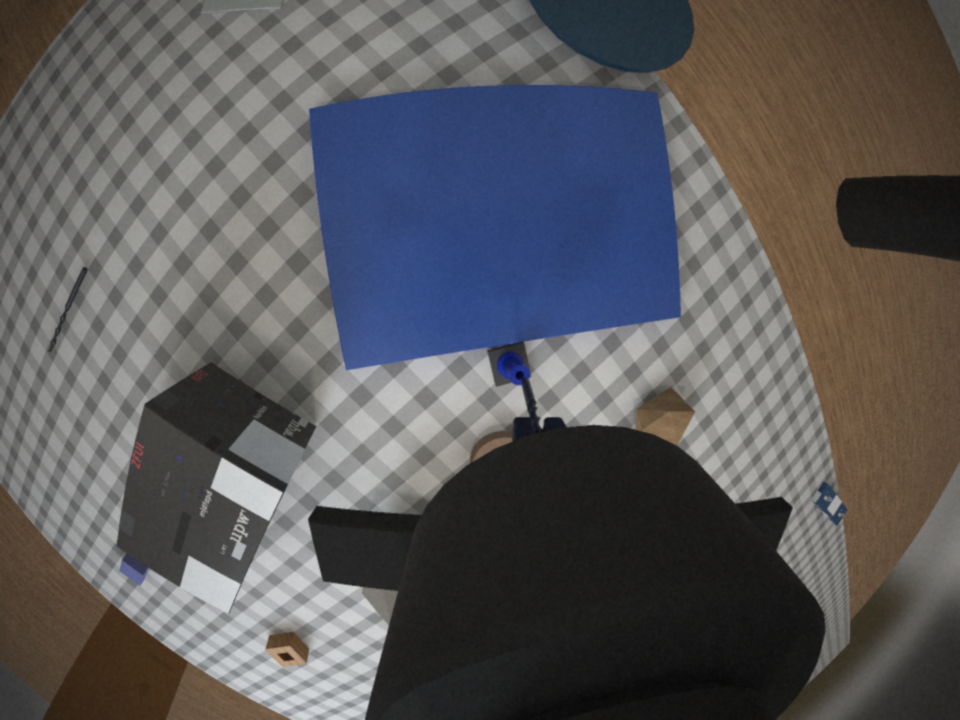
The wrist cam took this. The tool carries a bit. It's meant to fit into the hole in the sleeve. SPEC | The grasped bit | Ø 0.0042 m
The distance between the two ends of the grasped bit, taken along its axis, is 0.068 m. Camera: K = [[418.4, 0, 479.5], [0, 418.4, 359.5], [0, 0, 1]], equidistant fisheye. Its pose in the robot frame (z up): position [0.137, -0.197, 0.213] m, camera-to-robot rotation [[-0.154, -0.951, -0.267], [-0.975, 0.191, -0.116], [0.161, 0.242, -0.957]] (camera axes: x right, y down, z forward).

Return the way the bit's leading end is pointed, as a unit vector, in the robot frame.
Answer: [-0.04, -0.18, -0.98]
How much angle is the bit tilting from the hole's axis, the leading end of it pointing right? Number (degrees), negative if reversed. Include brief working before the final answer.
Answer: Leading end at (525, 381)
50 mm back along its center line: (536, 422)
If it were straight, that would be at (561, 422)
The difference has a component of 25.2 px left
At about 2.69 px/mm, that's 25.2 / 2.69 = 9.4 mm
Its back end leans asin(9.4 / 50) = 11° that way, so its leading end points right
=> +11
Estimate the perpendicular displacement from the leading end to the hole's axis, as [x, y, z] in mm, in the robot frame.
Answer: [0.1, 0.0, 0.0]
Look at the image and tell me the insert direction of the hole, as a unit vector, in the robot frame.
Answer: [0.00, 0.00, -1.00]
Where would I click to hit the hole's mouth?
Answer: (519, 375)
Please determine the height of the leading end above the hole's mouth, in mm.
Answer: 10.1
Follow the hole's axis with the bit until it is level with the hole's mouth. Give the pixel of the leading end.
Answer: (519, 375)
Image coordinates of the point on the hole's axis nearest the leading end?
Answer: (525, 381)
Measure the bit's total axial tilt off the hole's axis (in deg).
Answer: 11
